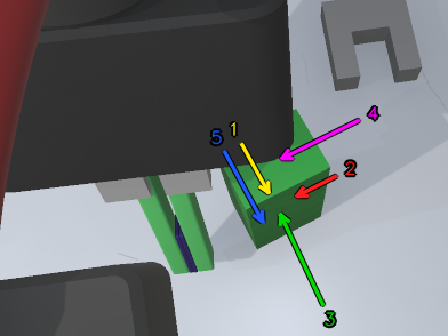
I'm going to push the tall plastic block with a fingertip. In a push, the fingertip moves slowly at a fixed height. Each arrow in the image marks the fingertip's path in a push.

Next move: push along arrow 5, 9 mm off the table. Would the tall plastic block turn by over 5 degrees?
Yes.
